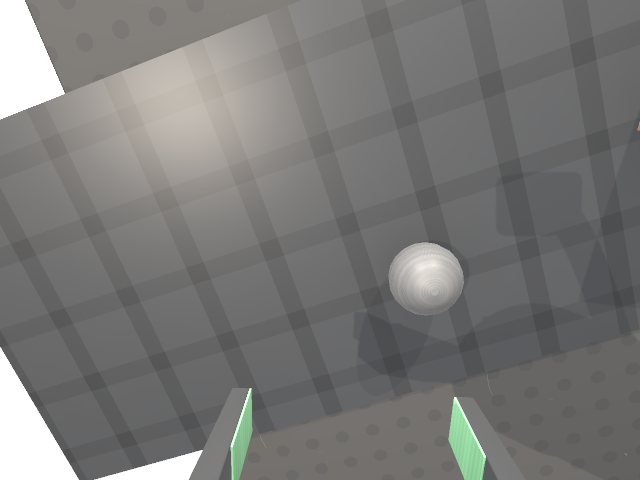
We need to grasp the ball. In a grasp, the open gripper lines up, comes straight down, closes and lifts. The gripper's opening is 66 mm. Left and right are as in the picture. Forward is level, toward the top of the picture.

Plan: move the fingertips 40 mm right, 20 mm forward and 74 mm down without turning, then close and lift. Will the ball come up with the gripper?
No.

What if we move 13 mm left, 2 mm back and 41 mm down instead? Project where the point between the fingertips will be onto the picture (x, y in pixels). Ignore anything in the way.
(316, 352)

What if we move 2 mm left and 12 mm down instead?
(343, 390)

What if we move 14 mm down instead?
(348, 387)

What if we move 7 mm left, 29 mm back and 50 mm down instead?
(329, 394)

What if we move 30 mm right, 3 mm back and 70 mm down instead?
(402, 325)

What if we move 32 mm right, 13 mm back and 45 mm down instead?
(415, 373)

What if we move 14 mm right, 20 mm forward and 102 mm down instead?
(366, 264)
